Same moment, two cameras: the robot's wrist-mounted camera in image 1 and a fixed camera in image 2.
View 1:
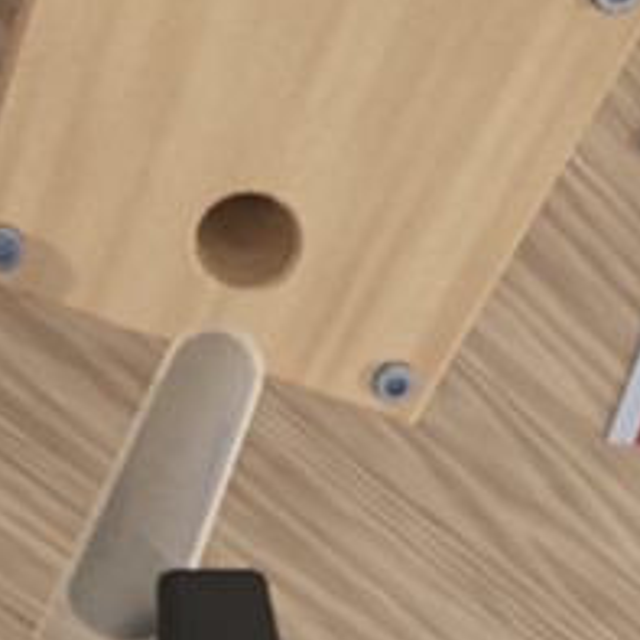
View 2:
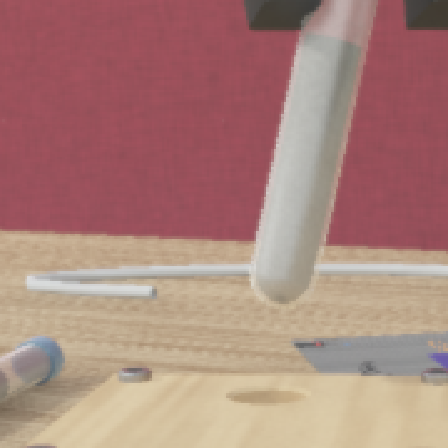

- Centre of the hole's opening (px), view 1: [246, 243]
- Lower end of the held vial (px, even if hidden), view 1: [223, 345]
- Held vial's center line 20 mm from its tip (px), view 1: [177, 457]
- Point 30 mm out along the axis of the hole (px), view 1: [265, 383]
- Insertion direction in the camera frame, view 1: [0.00, -0.60, 0.80]
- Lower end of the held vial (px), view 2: [276, 307]
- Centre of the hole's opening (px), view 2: [268, 394]
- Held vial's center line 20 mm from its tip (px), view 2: [304, 178]
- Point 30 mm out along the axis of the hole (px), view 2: [261, 193]
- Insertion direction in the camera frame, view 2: [0.01, 0.96, 0.26]
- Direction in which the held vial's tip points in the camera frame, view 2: [-0.22, 0.97, 0.13]
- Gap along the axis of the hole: 12.2 mm
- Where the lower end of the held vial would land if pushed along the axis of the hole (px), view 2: [278, 385]
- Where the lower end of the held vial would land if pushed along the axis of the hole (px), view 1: [218, 292]
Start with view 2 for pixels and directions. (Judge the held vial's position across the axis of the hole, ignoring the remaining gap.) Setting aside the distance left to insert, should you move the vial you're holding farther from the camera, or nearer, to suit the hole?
Nearer
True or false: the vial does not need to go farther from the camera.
True
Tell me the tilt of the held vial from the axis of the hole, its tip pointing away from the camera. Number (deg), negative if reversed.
-7
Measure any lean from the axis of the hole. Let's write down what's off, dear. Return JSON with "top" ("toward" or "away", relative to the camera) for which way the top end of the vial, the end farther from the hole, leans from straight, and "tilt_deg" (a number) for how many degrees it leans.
{"top": "away", "tilt_deg": 7}
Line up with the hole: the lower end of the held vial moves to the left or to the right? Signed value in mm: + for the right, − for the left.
-1.6
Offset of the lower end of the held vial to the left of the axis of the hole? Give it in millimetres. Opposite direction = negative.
-1.6
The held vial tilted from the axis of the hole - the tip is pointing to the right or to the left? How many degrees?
14° left
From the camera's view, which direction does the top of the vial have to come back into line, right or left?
Left
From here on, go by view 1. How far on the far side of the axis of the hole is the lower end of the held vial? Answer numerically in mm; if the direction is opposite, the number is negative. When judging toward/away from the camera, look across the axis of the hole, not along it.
5.5
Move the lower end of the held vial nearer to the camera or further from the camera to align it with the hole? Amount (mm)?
5.5 mm nearer
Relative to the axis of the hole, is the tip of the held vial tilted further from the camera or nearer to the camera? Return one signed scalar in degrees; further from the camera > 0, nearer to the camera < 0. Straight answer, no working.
-1
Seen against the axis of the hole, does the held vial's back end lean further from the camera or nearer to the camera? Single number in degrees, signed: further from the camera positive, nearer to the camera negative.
1
